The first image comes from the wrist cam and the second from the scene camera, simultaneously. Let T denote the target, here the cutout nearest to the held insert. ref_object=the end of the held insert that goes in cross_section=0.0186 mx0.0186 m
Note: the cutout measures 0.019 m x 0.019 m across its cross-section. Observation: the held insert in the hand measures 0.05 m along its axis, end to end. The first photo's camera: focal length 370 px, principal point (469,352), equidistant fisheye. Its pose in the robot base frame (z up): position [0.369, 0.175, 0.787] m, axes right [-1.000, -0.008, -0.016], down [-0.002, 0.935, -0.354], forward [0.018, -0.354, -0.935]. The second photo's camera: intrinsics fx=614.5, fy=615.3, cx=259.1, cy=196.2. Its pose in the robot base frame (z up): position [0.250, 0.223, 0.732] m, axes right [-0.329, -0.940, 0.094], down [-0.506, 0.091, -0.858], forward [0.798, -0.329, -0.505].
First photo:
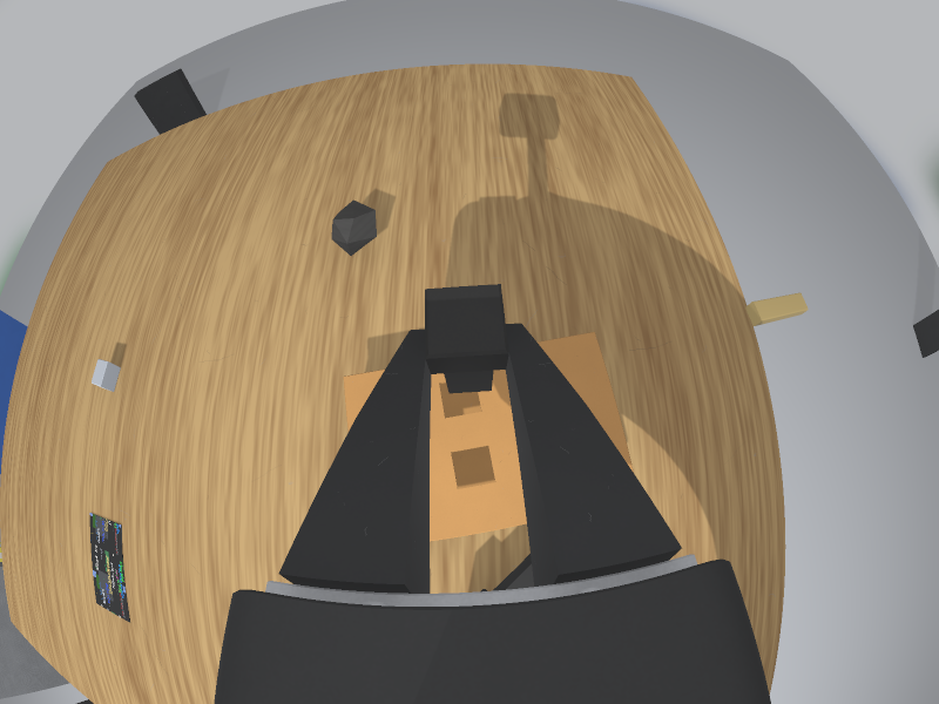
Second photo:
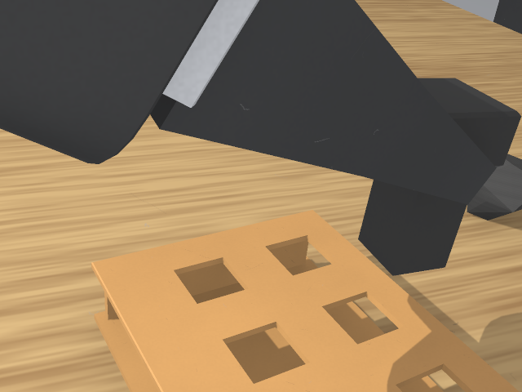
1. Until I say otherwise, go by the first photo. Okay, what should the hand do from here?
Swing the held insert's upper end 3° down in the image, pivoting on its bottom. Turn it 7° counterclockwise, as seen from its upper end. Shift the held insert 5.1 mm left and 4.4 mm down in the image. Then push it straight in.
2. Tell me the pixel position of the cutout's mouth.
(460,397)
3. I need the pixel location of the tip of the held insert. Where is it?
(469,372)
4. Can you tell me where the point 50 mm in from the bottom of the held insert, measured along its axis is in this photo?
(464,318)
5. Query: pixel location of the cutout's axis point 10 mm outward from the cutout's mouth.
(459,392)
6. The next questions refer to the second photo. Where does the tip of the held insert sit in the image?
(400,254)
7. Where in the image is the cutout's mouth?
(362,316)
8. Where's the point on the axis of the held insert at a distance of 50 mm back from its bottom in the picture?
(448,94)
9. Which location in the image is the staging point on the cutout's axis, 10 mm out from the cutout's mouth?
(368,292)
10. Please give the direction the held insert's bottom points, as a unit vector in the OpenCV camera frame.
[-0.14, 0.87, 0.48]
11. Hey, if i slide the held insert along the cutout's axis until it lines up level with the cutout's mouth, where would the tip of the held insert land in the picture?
(382,324)
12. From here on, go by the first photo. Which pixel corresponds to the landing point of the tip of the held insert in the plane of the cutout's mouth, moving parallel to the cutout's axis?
(470,388)
